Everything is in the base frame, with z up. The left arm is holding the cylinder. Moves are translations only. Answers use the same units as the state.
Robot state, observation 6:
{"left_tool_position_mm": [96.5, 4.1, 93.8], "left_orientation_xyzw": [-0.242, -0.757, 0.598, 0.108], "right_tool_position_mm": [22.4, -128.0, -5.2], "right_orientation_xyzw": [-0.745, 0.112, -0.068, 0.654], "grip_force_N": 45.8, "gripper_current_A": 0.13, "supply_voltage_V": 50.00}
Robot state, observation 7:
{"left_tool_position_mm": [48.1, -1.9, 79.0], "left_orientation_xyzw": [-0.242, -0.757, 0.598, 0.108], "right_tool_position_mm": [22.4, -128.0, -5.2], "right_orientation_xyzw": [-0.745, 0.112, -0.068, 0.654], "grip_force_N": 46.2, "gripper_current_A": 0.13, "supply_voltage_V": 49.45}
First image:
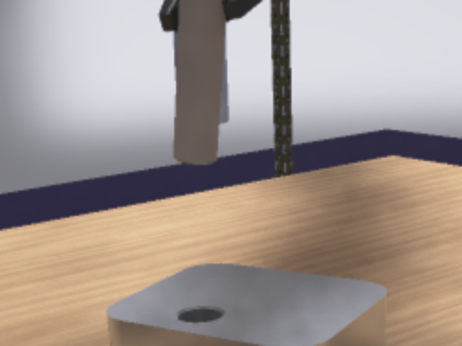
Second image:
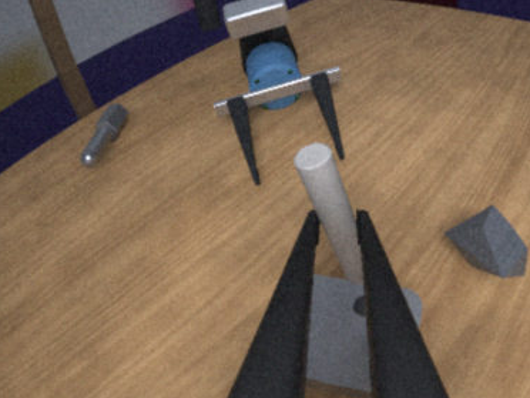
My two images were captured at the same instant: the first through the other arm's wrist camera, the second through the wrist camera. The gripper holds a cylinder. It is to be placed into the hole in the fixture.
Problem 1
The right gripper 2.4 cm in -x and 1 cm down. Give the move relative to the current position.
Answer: [-24.0, 0.0, -10.0]
